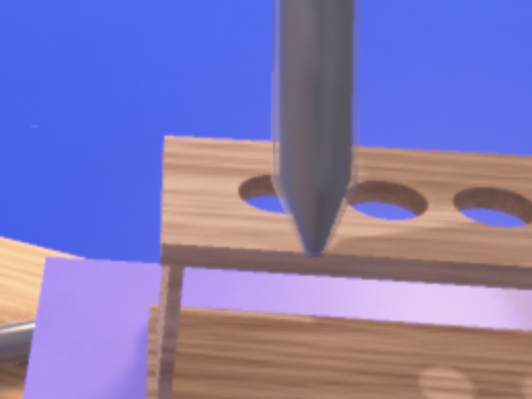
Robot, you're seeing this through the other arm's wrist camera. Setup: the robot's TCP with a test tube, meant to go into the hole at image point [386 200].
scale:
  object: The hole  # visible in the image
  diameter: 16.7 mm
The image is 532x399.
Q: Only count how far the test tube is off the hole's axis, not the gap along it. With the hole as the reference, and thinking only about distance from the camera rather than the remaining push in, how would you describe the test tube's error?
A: Closer to the camera than the target
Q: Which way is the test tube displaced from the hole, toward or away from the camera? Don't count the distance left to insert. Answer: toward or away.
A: toward
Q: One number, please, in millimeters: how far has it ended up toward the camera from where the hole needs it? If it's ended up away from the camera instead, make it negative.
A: +30.3 mm
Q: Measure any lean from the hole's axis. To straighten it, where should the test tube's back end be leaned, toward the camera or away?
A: It should be leaned toward the camera.
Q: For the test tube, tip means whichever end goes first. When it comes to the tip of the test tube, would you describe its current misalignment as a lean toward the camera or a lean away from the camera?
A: Toward
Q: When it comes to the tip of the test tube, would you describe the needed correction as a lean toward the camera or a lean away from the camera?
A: Away
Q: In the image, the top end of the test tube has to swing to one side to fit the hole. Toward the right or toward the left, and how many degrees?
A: Toward the right, 9°
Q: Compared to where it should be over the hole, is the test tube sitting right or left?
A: left
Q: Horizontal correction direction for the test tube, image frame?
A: right
